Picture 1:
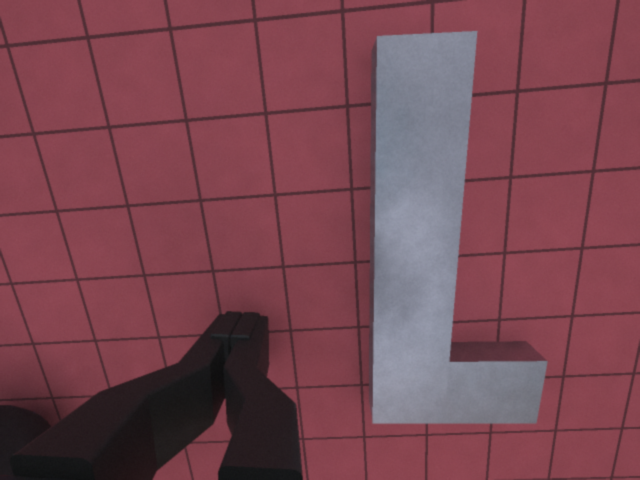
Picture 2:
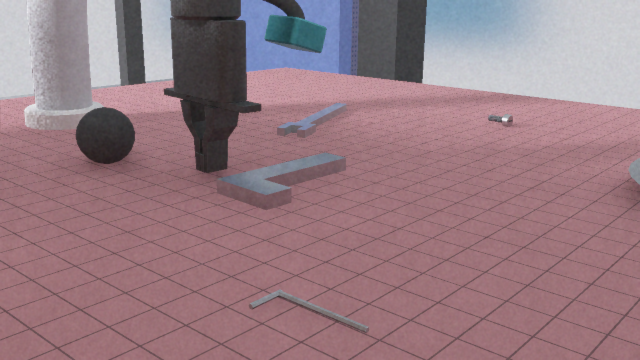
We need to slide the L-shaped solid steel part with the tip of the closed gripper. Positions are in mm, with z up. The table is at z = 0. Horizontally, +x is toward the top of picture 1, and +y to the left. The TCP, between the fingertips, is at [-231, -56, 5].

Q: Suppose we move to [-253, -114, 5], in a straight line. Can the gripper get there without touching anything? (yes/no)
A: no
